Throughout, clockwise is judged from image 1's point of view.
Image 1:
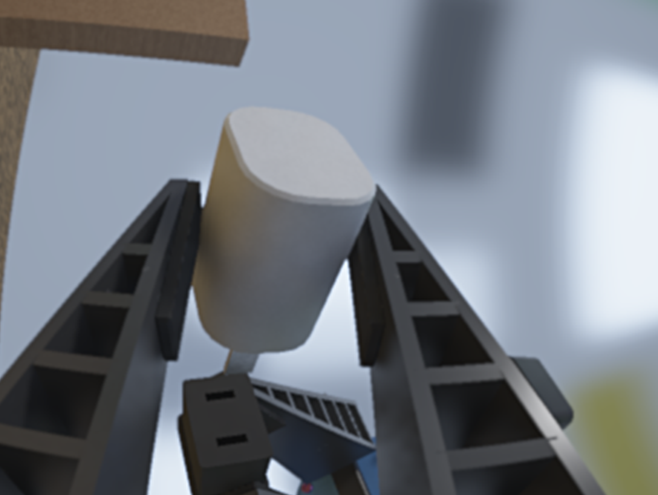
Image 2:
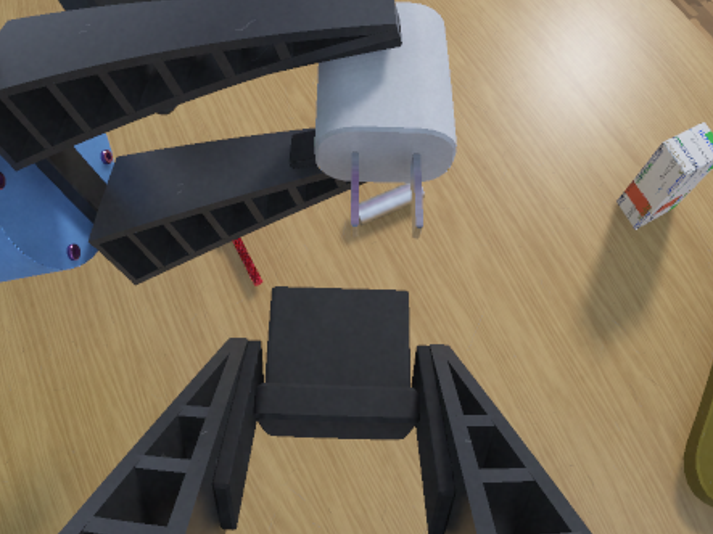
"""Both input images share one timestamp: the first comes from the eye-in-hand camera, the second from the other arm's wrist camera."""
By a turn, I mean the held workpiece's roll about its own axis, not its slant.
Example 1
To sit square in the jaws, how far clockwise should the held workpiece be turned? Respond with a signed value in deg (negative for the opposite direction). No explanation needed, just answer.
+16

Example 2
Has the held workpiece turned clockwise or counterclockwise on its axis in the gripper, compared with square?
counterclockwise

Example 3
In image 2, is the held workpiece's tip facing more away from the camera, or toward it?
toward
